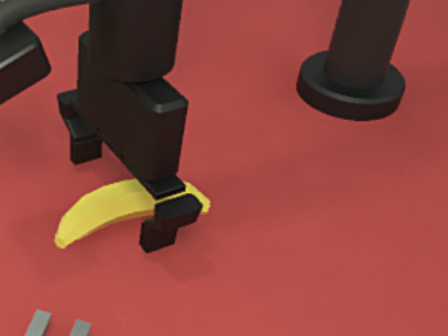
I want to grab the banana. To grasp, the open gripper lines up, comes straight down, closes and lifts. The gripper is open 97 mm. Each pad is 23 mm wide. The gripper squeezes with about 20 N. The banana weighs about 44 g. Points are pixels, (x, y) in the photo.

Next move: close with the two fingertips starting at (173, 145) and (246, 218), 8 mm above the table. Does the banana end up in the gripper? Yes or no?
No
